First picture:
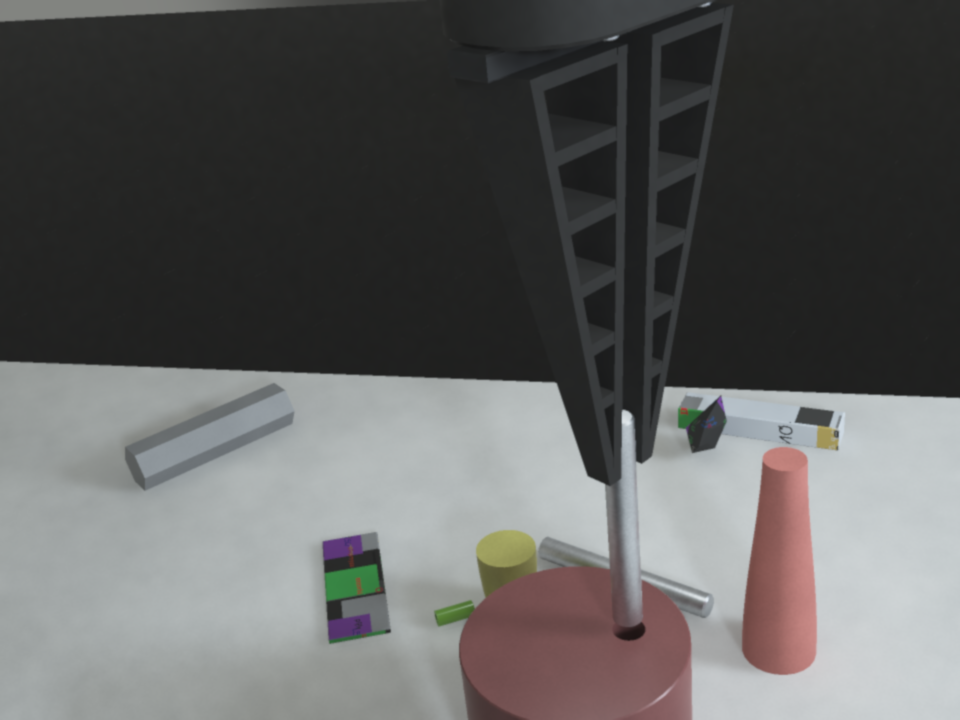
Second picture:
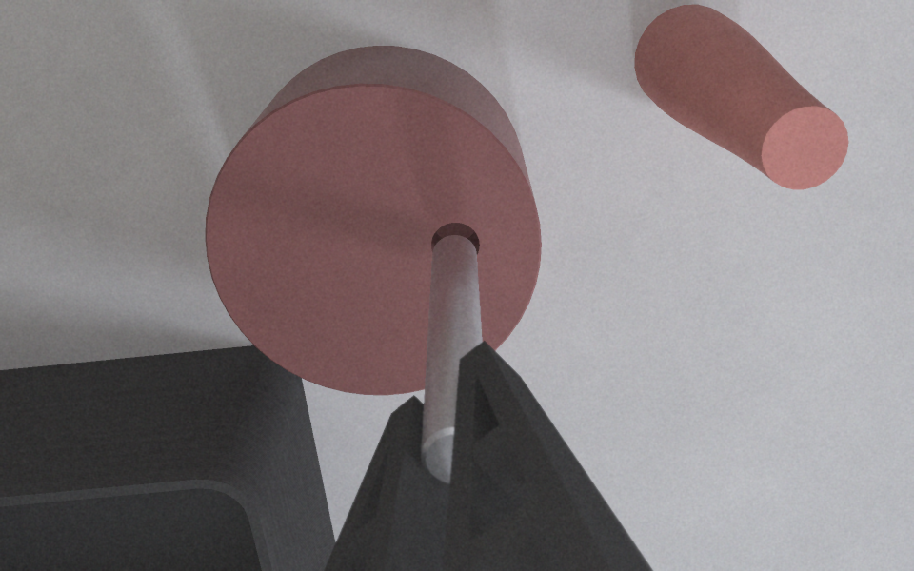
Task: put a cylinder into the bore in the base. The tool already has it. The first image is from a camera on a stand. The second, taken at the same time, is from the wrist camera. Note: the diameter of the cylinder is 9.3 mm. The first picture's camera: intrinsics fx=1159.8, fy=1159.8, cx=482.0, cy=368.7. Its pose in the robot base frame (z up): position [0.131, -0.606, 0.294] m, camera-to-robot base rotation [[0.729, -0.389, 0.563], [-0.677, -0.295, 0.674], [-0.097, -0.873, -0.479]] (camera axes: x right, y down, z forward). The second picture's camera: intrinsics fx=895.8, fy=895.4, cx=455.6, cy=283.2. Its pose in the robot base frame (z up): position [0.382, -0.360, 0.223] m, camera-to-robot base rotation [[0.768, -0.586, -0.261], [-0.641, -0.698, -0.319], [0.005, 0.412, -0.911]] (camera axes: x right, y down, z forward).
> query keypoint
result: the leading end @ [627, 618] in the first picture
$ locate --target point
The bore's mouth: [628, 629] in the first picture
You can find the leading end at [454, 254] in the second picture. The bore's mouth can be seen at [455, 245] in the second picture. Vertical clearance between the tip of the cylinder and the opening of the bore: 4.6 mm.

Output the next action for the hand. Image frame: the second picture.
It's lined up and straight, so guide it straight in.
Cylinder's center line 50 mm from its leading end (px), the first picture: [621, 485]
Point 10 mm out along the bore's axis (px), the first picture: [627, 604]
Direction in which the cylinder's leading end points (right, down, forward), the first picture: [0.10, 0.88, 0.47]
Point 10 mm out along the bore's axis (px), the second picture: [455, 263]
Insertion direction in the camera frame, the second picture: [0.00, -0.41, 0.91]
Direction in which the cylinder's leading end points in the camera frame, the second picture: [0.00, -0.41, 0.91]
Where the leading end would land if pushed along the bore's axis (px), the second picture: [454, 246]
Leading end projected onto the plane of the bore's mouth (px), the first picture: [628, 629]
